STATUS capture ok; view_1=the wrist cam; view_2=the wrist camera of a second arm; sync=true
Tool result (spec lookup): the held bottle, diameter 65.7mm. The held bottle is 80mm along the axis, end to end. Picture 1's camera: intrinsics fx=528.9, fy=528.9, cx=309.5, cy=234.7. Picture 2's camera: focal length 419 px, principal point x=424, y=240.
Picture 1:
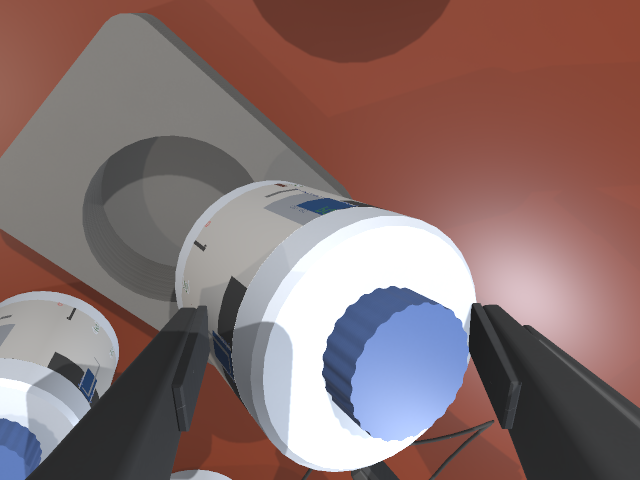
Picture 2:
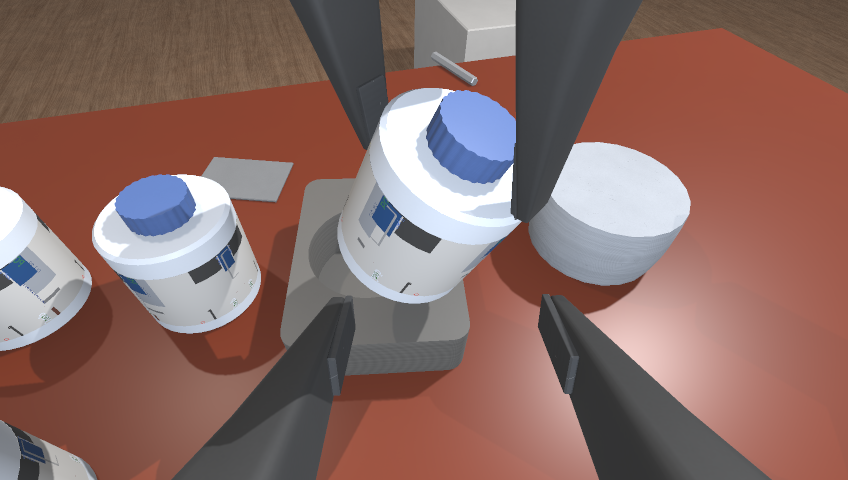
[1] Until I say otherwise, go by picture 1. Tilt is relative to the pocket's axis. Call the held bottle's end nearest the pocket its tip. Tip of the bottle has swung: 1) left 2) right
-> 1

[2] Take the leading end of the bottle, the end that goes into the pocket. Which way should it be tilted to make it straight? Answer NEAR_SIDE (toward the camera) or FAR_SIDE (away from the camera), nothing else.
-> NEAR_SIDE

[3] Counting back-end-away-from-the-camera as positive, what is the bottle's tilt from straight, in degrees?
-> -11 degrees

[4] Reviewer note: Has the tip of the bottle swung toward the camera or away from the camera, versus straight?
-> The tip has swung 11° away from the camera.

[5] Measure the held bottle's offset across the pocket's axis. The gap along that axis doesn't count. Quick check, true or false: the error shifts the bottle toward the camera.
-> False

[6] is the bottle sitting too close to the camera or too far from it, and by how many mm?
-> too far from the camera, 2.1 mm

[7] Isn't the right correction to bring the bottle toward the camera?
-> Yes

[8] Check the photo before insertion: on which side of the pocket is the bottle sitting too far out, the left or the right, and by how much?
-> The right, 34.2 mm

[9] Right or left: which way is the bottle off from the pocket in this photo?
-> It's off to the right.
